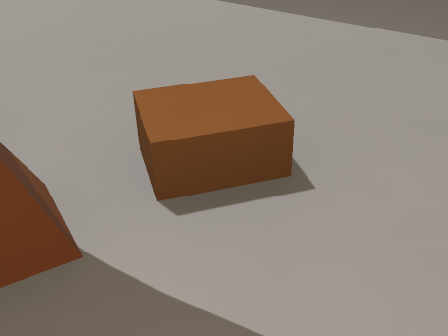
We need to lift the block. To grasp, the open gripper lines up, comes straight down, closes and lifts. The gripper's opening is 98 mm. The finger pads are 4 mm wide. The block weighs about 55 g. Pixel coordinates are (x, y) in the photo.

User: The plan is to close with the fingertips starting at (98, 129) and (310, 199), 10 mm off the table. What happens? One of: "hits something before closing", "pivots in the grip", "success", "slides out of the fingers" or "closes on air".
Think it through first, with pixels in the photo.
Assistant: Way in: clear.
The fingers overlap it by 15 mm from their tips.
They meet a corner or a slope.
That's too steep for friction to hold.
Answer: slides out of the fingers
